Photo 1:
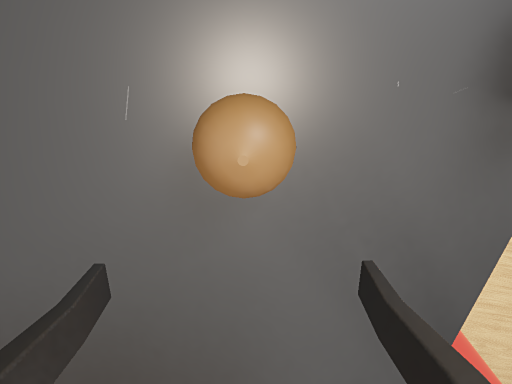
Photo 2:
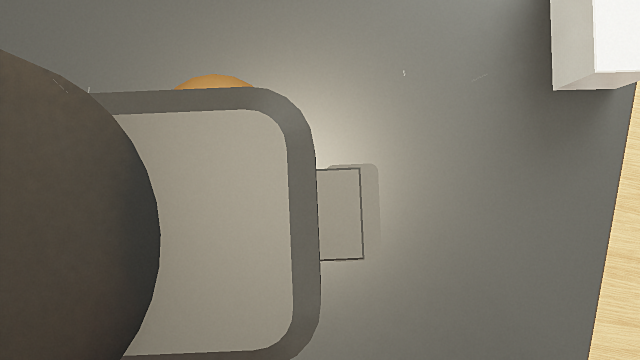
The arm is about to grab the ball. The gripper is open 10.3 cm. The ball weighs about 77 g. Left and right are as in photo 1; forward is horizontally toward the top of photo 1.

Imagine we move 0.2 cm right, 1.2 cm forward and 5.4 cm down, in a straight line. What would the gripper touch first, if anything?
Nothing
